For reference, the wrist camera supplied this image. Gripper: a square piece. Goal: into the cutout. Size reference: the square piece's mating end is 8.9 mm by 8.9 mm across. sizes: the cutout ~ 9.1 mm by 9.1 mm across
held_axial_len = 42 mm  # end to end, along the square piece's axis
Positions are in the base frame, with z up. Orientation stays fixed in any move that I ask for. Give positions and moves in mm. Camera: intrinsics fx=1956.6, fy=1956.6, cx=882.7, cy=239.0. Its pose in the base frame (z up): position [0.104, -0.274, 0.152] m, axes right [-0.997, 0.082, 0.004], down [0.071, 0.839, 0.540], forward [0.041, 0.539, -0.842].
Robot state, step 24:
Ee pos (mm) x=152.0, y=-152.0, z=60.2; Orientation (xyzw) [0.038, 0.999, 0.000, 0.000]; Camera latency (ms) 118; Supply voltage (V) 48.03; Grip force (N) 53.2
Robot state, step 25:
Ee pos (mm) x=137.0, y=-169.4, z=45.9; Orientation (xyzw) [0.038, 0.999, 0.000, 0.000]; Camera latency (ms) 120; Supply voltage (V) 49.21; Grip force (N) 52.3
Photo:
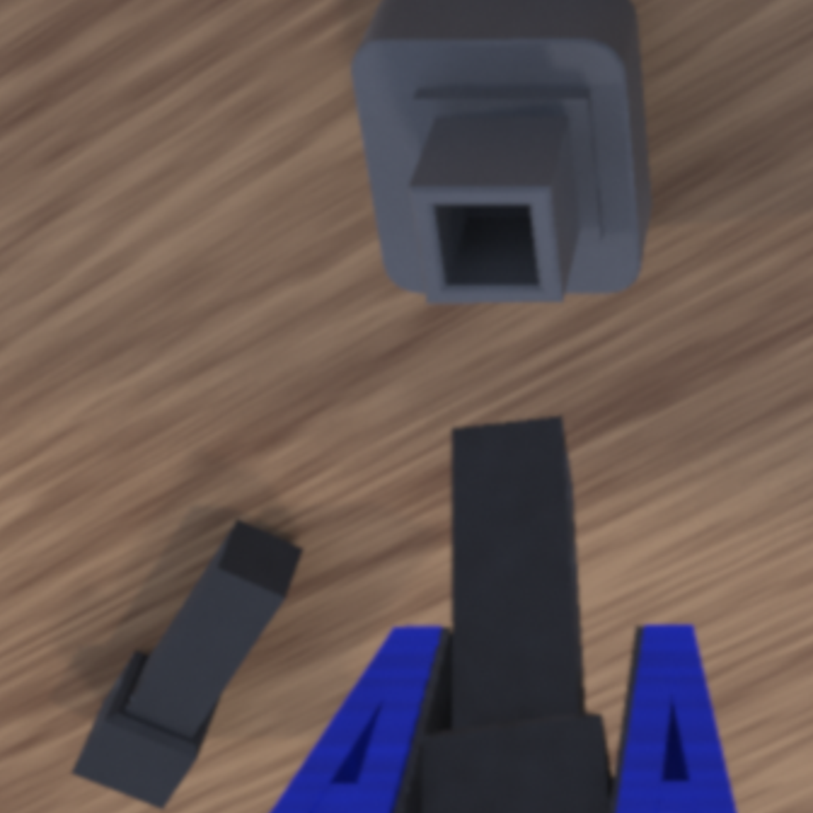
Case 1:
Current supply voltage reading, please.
49.21 V
